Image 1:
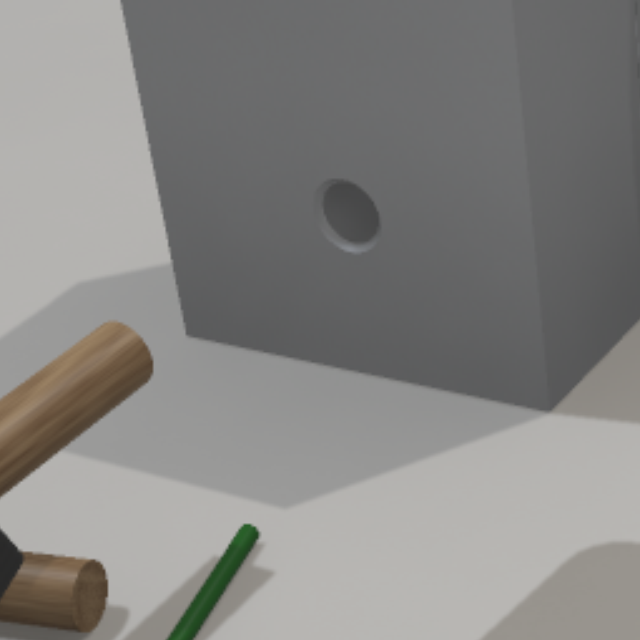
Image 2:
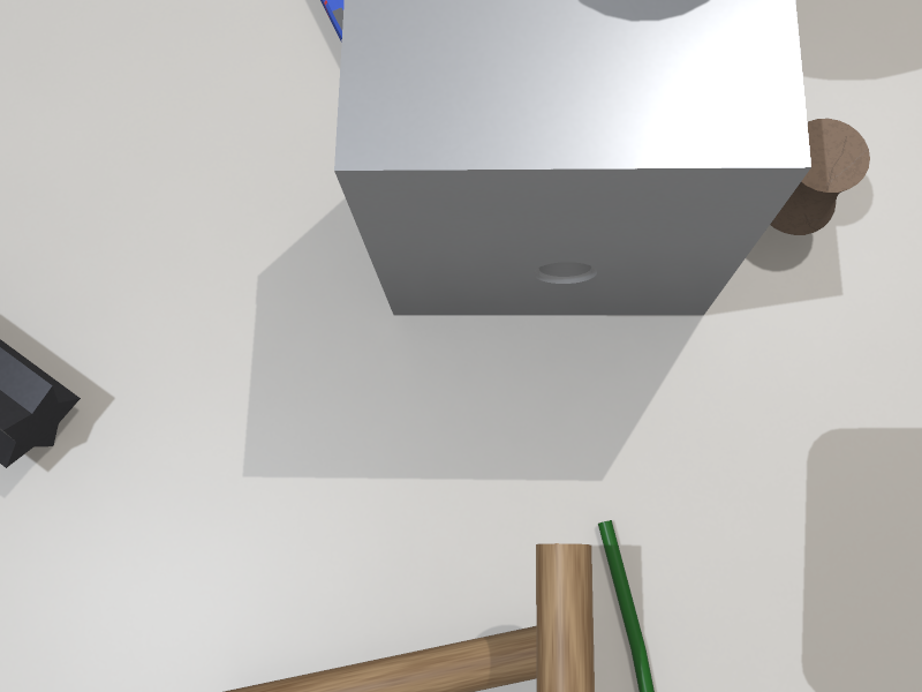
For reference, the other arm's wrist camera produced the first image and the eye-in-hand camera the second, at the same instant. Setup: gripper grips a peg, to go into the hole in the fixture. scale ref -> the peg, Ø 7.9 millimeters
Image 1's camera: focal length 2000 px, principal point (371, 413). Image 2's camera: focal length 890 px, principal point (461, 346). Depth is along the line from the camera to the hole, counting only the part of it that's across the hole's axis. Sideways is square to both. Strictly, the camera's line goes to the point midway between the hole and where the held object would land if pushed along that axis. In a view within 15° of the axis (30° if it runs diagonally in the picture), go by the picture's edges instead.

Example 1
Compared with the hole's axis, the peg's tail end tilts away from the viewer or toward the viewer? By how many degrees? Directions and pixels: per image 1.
0.0°
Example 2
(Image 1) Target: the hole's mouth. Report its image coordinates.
(346, 216)
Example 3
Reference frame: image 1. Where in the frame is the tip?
(124, 353)
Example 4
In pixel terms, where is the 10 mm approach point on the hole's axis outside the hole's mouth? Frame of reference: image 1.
(301, 251)
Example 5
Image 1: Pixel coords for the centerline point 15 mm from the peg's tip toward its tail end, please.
(34, 422)
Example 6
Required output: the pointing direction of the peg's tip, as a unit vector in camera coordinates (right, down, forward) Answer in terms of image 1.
[0.54, -0.49, 0.69]
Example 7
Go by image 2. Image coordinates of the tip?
(563, 544)
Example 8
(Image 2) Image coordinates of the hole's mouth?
(565, 273)
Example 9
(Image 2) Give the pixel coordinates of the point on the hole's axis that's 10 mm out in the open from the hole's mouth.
(566, 334)
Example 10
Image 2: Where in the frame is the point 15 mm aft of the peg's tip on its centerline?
(565, 655)
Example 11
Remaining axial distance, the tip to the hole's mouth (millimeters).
42 mm
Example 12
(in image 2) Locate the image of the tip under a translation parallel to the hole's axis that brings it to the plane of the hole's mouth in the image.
(560, 266)
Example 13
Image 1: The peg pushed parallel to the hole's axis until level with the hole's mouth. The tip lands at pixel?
(336, 192)
